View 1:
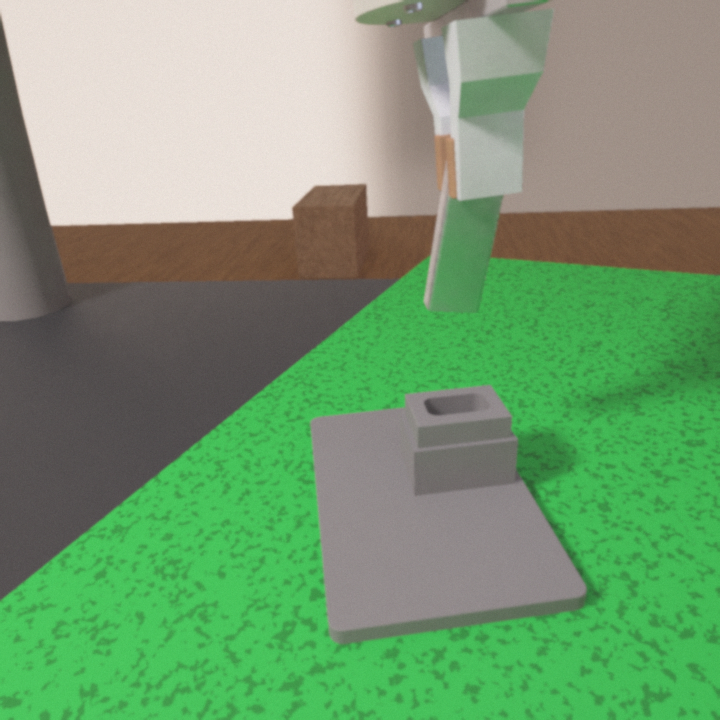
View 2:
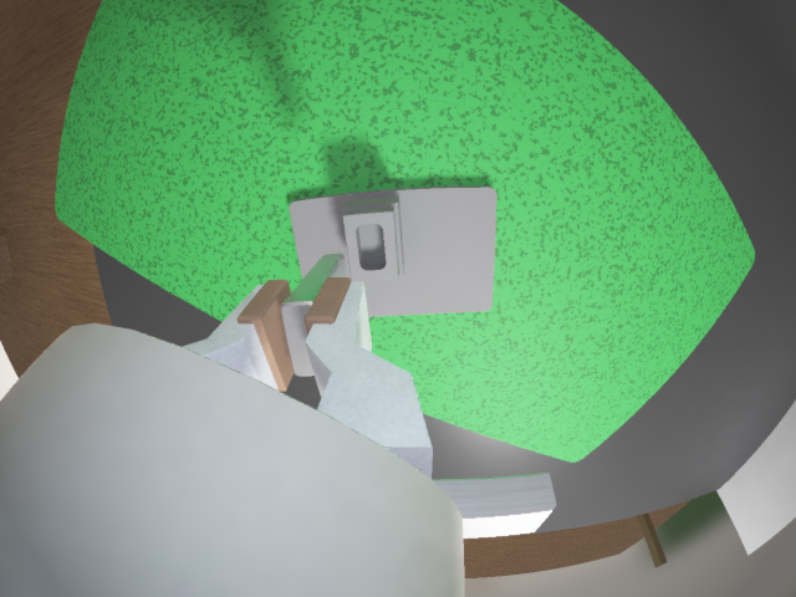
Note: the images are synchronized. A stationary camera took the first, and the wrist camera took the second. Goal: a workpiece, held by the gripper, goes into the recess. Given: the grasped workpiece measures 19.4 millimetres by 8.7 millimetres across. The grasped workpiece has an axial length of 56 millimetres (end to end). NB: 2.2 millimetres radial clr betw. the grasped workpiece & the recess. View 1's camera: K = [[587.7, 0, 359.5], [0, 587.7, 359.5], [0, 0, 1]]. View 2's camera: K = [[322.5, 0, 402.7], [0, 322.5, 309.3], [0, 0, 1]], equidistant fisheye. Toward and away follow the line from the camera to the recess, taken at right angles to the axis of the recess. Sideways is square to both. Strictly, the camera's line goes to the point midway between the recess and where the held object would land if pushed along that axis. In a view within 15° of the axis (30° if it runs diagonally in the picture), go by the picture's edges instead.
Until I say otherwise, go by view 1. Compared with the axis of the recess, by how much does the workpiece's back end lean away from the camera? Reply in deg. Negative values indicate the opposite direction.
-2.9
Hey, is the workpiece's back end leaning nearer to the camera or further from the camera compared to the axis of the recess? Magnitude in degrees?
nearer, 2.9°
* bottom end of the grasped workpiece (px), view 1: [450, 307]
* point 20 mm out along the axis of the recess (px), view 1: [457, 356]
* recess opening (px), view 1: [456, 404]
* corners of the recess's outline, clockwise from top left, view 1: [421, 399], [481, 392], [492, 409], [429, 416]
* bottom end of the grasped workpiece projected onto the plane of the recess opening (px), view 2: [350, 249]
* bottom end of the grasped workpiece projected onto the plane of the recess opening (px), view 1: [449, 391]
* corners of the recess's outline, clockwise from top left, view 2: [354, 225], [382, 222], [386, 269], [360, 271]
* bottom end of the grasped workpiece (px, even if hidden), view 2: [335, 277]
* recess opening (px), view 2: [371, 247]
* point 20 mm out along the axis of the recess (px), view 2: [365, 262]
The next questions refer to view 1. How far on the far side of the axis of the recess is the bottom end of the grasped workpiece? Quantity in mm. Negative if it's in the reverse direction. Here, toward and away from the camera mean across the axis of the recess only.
9.8
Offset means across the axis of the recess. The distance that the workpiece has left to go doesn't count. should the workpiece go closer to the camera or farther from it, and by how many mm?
closer to the camera, 9.8 mm
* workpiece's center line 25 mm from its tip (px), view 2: [324, 298]
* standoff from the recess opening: 35.1 mm
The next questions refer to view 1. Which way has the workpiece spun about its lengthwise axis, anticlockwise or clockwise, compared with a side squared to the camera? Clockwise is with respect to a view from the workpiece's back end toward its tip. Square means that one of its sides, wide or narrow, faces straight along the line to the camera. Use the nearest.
anticlockwise
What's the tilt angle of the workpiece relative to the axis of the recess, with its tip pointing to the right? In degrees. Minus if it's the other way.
-8.8
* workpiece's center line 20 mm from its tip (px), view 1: [460, 255]
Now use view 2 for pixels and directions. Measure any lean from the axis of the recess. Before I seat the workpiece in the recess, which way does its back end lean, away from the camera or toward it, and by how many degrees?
Toward the camera, by 9.3 degrees.
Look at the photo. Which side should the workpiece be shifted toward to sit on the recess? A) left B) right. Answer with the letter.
B
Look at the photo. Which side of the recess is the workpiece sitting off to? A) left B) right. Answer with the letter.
A
